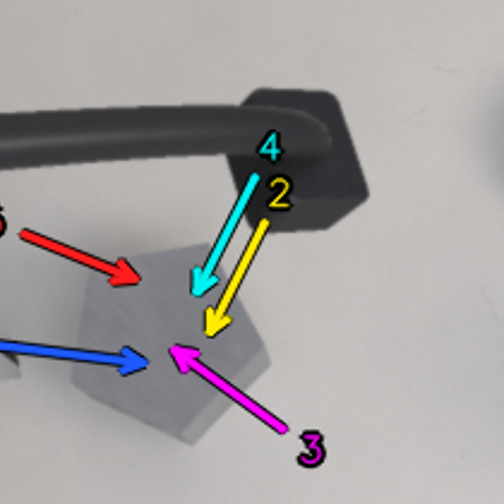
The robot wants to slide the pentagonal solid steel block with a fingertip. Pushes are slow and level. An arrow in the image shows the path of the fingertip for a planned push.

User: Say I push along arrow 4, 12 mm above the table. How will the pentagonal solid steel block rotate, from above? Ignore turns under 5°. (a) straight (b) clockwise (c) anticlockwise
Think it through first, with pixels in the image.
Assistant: The push goes from [255, 177] to [197, 292].
In the image, it goes mostly down.
The center of mass is at [169, 343]. Projected to the push's height, it's at [172, 346].
The push's line passes through the center of mass.
Pushing down, through the center of mass, slides it with almost no turn.
Answer: a
